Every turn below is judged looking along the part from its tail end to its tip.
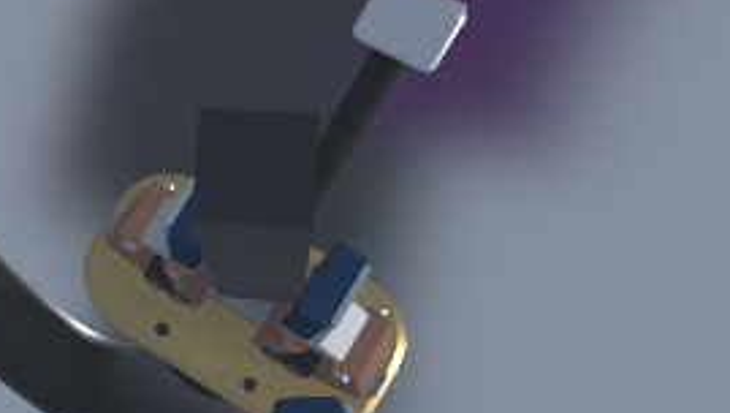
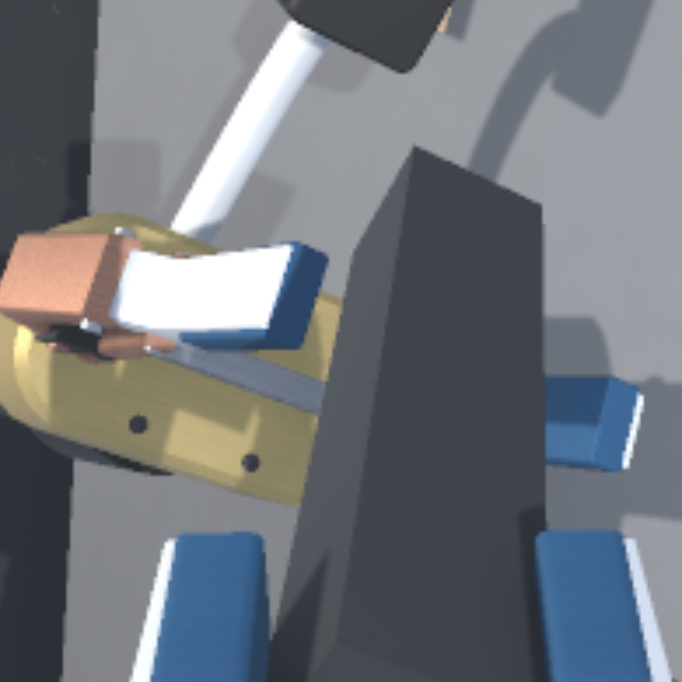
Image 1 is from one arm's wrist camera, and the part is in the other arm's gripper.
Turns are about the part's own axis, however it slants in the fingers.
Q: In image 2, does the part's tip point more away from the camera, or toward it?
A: Away
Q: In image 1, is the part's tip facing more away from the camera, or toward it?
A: Toward
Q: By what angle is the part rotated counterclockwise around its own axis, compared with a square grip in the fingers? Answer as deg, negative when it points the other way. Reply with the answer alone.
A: -26.2
